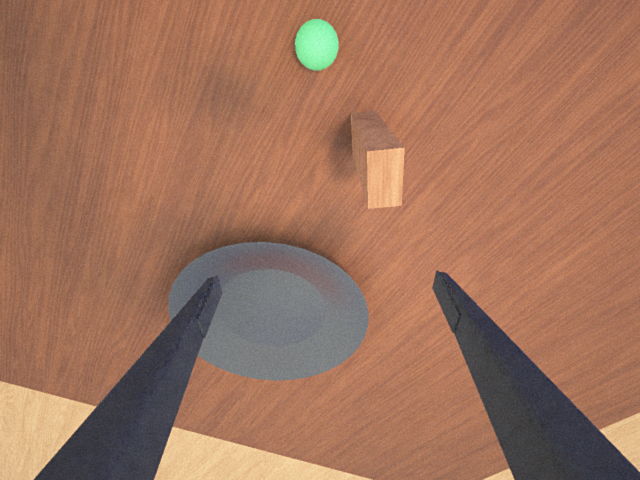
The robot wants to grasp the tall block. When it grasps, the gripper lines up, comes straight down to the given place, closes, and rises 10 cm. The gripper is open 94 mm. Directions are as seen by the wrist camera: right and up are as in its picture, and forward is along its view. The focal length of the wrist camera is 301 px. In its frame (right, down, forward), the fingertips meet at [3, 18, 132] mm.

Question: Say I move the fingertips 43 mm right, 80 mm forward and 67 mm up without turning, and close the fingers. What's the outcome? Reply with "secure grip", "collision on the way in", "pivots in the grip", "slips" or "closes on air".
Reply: secure grip

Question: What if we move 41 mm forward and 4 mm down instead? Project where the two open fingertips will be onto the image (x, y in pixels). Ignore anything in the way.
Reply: [243, 281] and [406, 277]

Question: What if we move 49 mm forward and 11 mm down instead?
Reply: [247, 290] and [403, 286]

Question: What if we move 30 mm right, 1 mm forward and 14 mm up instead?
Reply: [289, 252] and [501, 247]
